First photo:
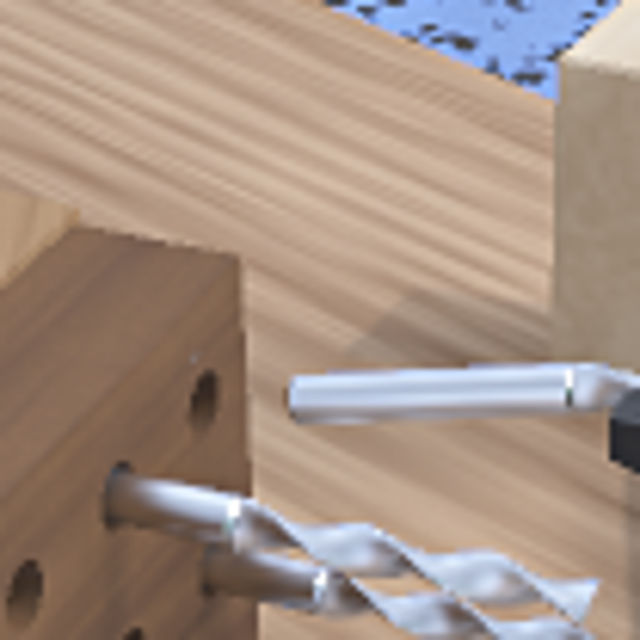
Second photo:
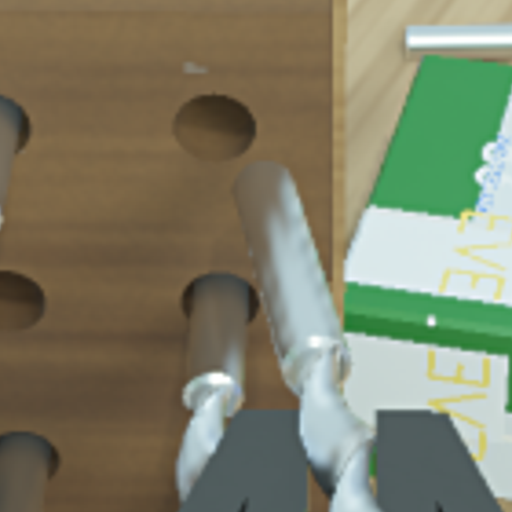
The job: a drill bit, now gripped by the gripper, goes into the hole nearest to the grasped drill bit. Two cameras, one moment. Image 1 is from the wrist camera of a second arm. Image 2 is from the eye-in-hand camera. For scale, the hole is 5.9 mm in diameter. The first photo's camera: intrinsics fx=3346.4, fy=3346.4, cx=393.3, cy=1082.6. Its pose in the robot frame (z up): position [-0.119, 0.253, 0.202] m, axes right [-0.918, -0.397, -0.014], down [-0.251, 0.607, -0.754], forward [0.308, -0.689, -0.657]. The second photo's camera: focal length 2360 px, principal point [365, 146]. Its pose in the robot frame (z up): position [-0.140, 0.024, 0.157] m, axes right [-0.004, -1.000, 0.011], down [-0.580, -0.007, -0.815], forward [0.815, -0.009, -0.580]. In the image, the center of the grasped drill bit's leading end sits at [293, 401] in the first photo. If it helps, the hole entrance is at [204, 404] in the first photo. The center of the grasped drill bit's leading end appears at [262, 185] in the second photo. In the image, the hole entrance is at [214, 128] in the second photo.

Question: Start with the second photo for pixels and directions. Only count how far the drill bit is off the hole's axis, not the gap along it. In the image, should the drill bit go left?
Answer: Yes
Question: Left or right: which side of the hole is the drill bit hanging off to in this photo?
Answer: right
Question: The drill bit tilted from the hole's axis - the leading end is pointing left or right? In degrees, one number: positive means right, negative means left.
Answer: -9
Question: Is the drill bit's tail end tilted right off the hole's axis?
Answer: Yes
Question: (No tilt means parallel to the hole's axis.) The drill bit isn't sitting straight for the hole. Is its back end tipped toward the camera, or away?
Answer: Toward
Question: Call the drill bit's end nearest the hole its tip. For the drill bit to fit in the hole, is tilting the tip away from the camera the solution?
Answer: No
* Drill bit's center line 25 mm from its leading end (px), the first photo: [583, 388]
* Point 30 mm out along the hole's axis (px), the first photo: [538, 474]
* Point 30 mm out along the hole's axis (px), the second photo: [190, 414]
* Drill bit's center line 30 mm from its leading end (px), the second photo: [333, 421]
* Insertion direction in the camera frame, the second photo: [0.00, -0.58, 0.81]
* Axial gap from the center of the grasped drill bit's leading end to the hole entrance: 6.6 mm
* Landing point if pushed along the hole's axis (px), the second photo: [265, 130]
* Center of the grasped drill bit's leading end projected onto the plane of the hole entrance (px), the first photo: [222, 386]
